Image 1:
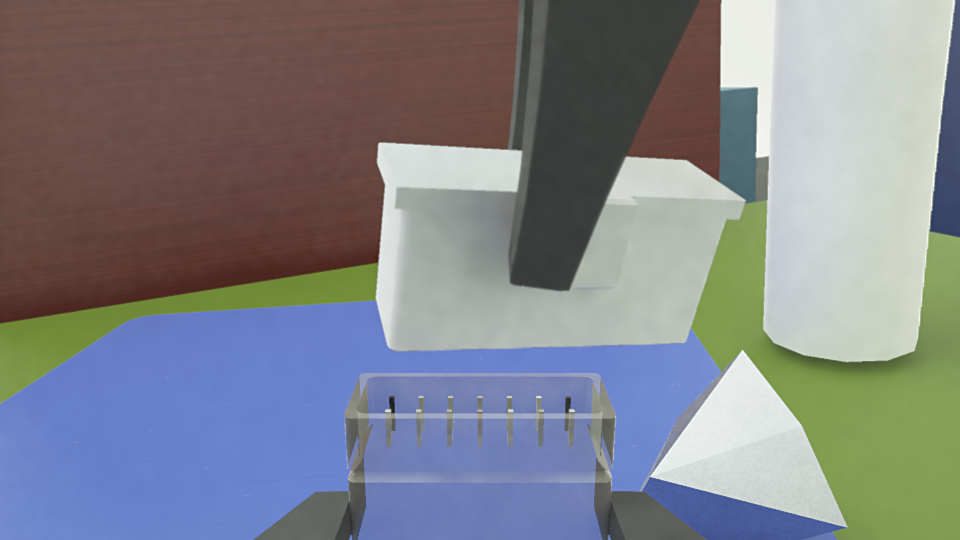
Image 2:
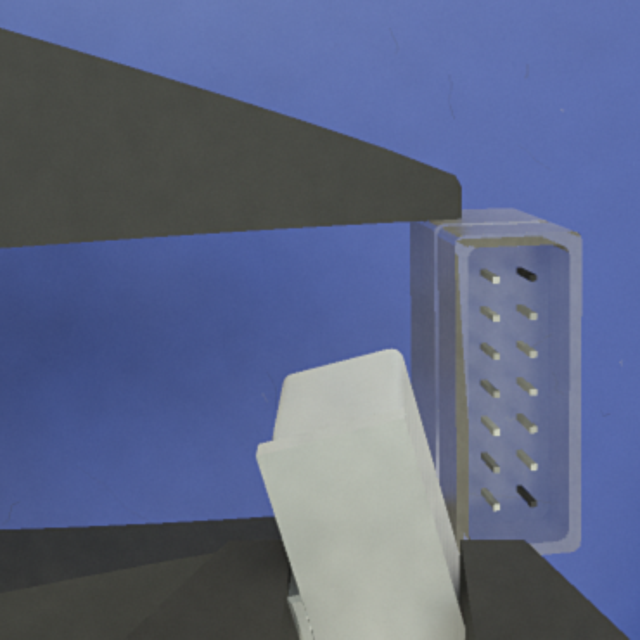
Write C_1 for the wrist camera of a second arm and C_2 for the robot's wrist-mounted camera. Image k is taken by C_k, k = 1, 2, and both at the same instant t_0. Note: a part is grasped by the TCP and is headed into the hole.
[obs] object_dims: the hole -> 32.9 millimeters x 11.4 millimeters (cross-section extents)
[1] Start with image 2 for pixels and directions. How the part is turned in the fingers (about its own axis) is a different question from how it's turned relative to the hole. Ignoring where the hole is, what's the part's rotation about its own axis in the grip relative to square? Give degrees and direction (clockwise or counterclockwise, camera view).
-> 15° counterclockwise

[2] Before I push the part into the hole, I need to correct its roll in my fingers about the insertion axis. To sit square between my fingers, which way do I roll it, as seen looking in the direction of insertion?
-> Clockwise

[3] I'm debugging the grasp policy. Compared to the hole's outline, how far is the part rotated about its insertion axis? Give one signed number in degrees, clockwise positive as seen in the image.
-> -15°

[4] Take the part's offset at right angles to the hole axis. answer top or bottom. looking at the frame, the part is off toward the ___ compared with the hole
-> bottom

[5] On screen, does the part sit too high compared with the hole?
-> No

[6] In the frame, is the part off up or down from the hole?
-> down

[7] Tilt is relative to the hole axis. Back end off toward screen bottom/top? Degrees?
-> Toward screen bottom, 8°

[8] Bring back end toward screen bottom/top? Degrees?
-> Toward screen top, 8°

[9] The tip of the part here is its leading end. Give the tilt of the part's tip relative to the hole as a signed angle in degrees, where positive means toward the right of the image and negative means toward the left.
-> +11°

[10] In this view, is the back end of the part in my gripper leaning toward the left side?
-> Yes

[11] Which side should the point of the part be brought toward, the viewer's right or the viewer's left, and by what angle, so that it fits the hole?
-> The viewer's left, 11°

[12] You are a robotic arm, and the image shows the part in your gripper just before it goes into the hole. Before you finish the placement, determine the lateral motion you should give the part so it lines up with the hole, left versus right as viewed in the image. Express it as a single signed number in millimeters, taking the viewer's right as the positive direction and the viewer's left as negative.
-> +18.0 mm

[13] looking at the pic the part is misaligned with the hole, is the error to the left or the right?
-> to the left
